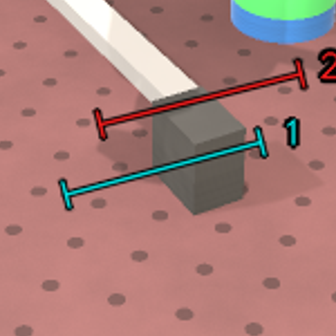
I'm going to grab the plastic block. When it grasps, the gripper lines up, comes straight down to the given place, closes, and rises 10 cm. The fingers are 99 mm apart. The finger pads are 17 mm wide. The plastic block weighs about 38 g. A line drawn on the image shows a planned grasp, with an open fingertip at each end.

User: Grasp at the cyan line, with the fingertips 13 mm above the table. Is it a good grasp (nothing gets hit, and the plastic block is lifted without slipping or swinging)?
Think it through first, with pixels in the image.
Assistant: Open fingertips: [65, 194] and [261, 142]
Way in: clear.
The fingers overlap it by 27 mm from their tips.
Width at the pads: 26 mm
Once gripped, the pads press on it head-on.
Weight: about 38 g
Center of mass: [197, 150], 2 mm horizontally from the middle of where it's gripped
The pads can hold that.
Answer: Yes
